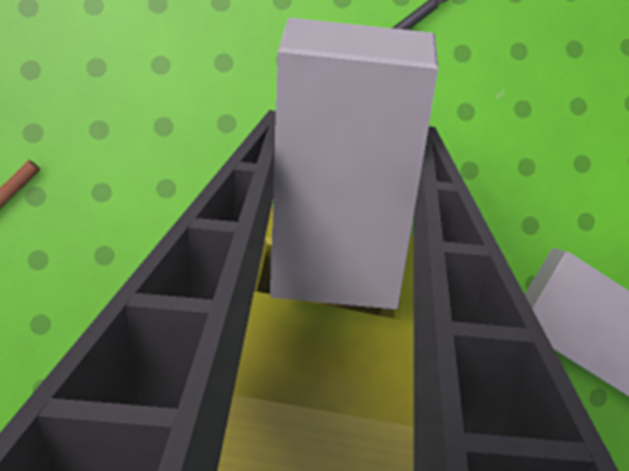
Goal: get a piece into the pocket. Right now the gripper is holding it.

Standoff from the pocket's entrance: 10.1 mm
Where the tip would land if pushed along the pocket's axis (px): (326,317)
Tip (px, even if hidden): (336,283)
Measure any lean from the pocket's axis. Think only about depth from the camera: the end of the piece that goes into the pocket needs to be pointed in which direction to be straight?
Toward the camera
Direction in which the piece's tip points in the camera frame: [-0.11, 0.82, 0.56]
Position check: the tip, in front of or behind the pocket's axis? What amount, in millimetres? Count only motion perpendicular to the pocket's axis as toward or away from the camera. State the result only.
14.5 mm in front
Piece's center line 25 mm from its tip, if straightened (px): (362,188)
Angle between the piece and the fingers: 90 degrees
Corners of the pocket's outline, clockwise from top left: (268,240), (394,266), (396,315), (257,288)
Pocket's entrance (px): (329,276)
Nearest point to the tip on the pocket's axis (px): (339,243)
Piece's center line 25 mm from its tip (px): (344,194)
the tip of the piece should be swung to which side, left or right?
left
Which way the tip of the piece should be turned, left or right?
It should be turned to the left.
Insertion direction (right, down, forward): [-0.25, 0.86, 0.44]
